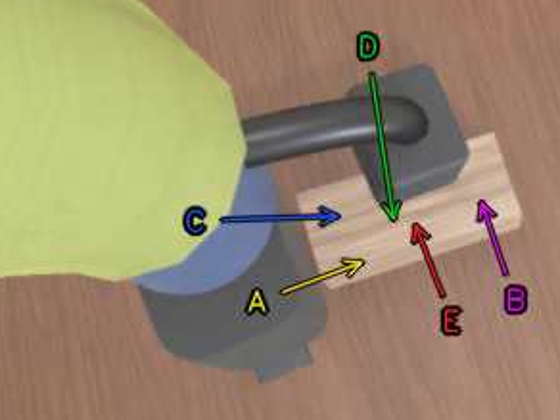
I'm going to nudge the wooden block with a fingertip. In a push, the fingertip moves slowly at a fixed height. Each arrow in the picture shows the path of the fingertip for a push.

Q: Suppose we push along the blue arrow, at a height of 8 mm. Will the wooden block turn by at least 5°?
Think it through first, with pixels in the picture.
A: The push goes from (222, 219) to (336, 216).
In the picture, it goes mostly right.
The center of mass is at (410, 211).
The push's line passes through the center of mass.
Pushing right, through the center of mass, slides it with almost no turn.
Answer: No
